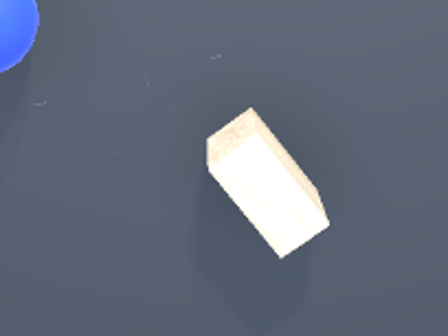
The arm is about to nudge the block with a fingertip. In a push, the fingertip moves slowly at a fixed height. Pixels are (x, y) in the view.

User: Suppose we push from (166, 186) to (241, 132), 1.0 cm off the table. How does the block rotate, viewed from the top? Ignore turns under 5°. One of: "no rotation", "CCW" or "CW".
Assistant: CW
